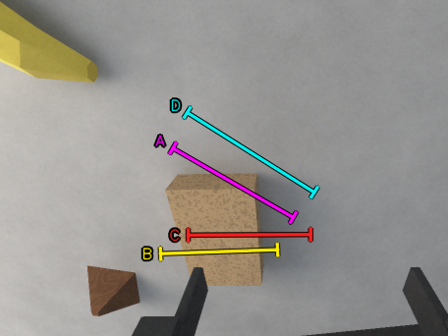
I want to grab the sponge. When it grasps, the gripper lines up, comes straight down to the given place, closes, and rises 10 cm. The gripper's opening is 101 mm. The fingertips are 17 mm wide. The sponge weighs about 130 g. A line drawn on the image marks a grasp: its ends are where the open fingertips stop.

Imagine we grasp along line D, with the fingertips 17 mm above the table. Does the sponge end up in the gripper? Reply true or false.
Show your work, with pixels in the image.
Open fingertips: (187, 112) and (314, 192)
Way in: clear.
Between the pads: nothing. They close 9 mm to the side of it.
Answer: false
